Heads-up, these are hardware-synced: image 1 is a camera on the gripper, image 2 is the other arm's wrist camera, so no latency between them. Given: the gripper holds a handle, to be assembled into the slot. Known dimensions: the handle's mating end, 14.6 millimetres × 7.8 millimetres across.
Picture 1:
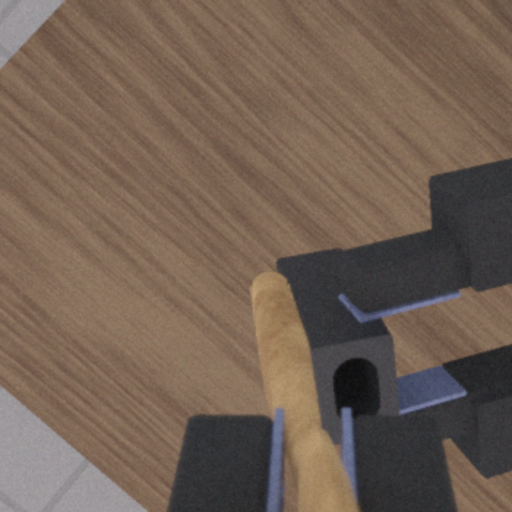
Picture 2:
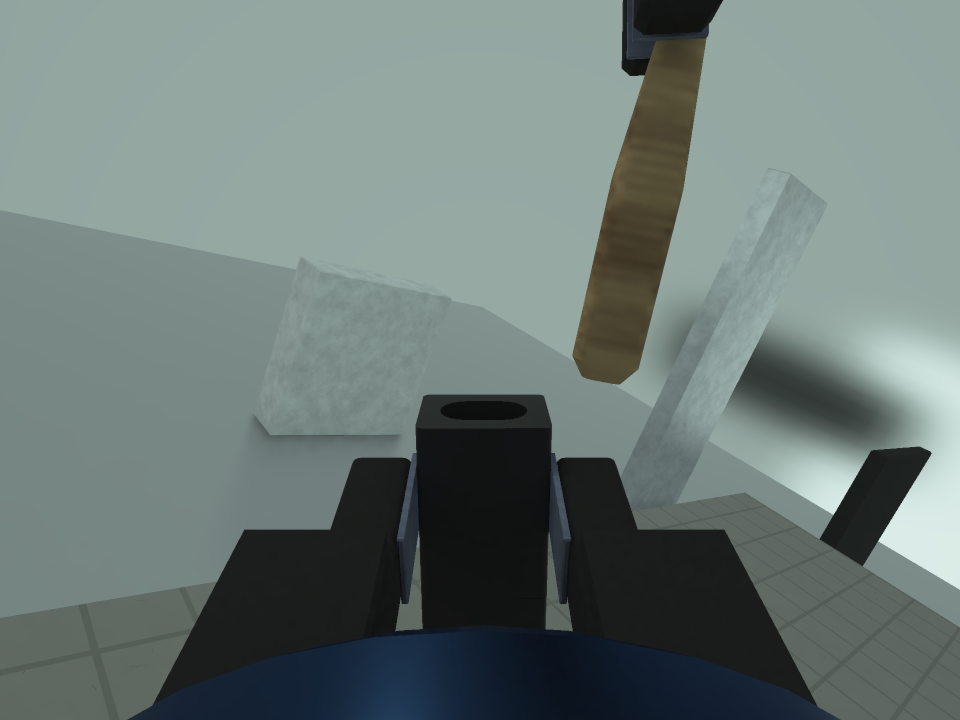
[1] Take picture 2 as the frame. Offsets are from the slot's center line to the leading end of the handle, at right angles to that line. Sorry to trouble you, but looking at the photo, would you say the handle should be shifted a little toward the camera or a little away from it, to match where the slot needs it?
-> toward

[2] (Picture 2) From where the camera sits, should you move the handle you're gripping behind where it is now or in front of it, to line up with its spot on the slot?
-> In front

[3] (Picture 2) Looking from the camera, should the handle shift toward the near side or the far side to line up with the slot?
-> Near side

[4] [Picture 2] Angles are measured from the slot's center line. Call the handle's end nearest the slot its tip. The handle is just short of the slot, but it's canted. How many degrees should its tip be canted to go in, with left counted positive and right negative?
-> -10°

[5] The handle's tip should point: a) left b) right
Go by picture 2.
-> b

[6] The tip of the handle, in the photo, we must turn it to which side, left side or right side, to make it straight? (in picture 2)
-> right

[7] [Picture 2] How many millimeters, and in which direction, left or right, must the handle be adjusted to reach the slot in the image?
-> 23.8 mm, left

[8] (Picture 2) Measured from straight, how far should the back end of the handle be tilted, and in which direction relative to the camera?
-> 4°, toward the camera
